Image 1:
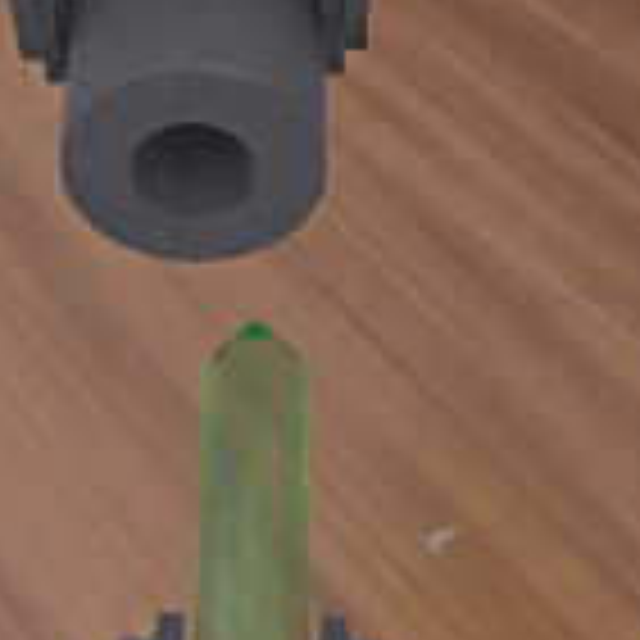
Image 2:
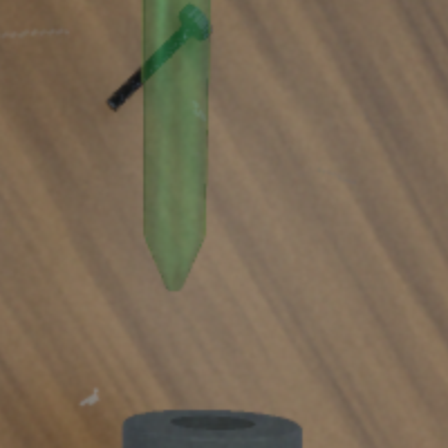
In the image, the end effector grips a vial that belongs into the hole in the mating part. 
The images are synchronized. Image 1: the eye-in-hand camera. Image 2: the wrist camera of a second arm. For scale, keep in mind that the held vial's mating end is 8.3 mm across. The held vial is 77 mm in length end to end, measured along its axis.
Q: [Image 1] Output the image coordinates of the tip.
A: [257, 330]
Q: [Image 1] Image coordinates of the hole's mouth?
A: [192, 171]
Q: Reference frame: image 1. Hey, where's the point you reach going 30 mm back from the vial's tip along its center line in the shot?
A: [253, 550]
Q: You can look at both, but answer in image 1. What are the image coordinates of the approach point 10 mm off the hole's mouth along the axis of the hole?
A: [190, 249]
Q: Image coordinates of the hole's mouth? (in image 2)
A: [212, 422]
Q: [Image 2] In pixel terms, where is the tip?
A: [173, 288]
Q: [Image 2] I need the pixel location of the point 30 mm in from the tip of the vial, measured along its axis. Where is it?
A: [176, 56]
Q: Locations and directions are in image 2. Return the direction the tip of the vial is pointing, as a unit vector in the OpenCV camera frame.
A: [-0.02, 0.92, 0.39]
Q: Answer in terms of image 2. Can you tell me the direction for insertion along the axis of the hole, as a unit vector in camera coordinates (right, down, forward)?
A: [-0.03, 0.99, 0.14]
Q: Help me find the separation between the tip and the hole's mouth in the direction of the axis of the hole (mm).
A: 18.0 mm
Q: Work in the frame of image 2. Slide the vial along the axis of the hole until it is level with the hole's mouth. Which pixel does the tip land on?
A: [170, 418]
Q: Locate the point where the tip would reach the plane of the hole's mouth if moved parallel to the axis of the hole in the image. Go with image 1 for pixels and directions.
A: [258, 185]
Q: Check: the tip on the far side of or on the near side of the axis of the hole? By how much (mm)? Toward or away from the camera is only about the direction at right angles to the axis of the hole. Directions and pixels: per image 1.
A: Far side, 1.7 mm
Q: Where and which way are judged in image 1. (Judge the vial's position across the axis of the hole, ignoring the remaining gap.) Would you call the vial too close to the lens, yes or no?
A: No
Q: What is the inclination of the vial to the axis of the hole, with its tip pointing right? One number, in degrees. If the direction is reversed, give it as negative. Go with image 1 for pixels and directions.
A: 1
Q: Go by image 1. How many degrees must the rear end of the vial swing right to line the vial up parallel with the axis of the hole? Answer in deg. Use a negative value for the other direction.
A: 1
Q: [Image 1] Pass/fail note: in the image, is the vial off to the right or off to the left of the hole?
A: Off to the right
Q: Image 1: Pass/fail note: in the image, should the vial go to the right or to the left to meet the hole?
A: To the left
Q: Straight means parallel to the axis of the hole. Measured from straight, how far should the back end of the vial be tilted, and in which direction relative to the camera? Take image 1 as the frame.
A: 15°, away from the camera
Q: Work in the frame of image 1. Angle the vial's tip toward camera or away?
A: toward
